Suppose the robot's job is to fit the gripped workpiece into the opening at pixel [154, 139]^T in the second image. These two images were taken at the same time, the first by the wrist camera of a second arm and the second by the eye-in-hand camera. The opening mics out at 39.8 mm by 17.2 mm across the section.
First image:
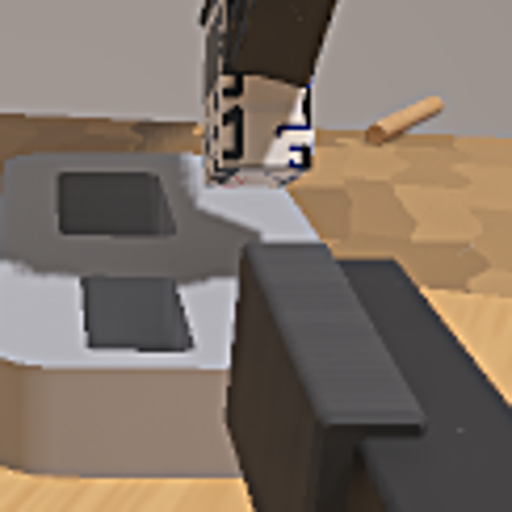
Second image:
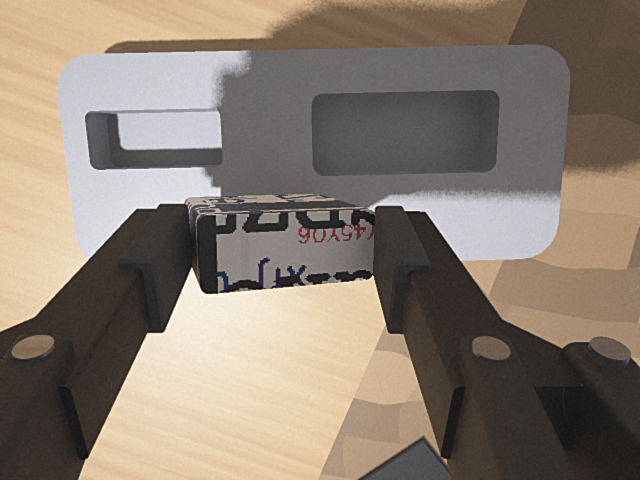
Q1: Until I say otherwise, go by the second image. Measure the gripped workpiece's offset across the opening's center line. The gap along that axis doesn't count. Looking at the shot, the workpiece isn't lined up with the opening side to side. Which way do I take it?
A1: Left
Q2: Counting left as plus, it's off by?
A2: -32 mm
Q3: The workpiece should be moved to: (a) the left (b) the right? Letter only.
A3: a
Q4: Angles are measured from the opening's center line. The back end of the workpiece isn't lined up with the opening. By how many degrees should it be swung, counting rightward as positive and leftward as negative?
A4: -19°
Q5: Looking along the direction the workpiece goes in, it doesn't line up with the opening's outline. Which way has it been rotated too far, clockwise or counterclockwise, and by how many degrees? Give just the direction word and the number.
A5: clockwise 2
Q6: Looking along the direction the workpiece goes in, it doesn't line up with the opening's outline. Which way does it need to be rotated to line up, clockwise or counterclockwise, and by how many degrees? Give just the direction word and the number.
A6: counterclockwise 2
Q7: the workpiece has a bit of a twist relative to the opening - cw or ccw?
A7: cw
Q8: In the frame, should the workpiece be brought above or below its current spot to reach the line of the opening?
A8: Above
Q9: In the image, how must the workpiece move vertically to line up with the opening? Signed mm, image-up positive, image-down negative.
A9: +23 mm
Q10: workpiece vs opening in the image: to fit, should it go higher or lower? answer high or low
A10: high
